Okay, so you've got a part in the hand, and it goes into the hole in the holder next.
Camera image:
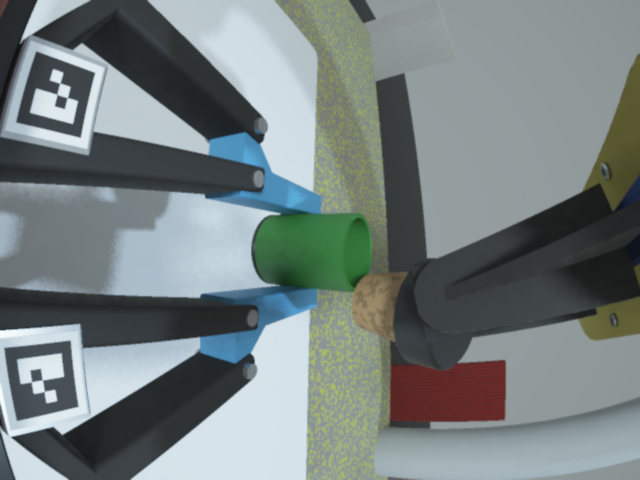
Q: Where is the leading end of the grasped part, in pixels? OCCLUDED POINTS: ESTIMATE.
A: (371, 301)
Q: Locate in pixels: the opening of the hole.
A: (358, 253)
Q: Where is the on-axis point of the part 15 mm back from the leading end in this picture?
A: (406, 307)
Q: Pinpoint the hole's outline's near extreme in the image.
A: (344, 249)
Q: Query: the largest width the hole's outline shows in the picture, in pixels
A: 70 px
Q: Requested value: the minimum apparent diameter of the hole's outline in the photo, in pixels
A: 26 px
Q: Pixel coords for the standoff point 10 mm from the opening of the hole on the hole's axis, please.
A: (387, 254)
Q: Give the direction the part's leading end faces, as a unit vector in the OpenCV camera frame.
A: [-0.66, -0.02, 0.75]
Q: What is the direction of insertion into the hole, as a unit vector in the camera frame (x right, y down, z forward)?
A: [-0.88, -0.02, 0.47]
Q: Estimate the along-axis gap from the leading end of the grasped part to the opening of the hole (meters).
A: 0.0036 m
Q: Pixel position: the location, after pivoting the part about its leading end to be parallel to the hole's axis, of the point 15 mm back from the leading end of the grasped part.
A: (413, 305)
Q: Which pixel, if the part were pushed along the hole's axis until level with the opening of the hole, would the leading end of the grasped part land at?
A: (361, 300)
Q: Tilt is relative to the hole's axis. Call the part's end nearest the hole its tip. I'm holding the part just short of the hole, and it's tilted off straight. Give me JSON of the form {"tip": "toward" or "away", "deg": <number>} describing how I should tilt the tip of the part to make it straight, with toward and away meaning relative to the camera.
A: {"tip": "toward", "deg": 21}
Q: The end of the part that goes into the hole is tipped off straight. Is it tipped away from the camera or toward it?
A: away
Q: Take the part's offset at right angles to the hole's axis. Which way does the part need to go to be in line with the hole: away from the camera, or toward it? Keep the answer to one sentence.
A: It needs to go toward the camera.
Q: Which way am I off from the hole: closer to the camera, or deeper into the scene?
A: Deeper into the scene.
